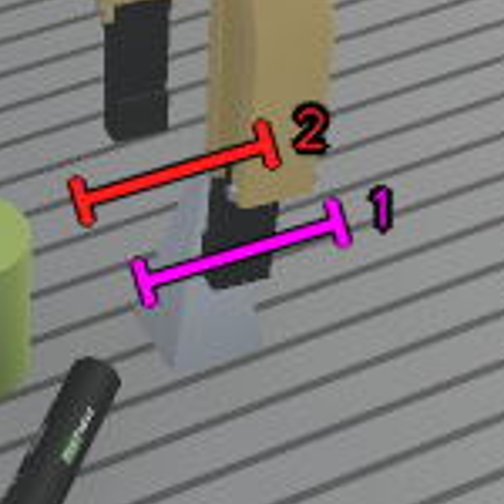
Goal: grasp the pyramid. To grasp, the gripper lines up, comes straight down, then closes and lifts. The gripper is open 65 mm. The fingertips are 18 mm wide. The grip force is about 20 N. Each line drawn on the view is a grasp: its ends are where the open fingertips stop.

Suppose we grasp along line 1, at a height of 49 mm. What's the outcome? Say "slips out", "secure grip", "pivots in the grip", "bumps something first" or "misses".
misses
